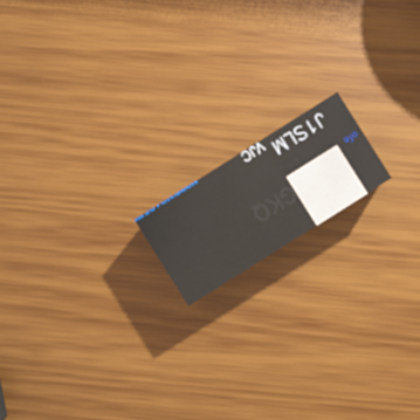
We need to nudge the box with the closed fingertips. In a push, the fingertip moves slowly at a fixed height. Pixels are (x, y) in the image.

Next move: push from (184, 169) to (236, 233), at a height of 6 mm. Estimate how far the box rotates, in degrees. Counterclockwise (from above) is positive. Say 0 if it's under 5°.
31
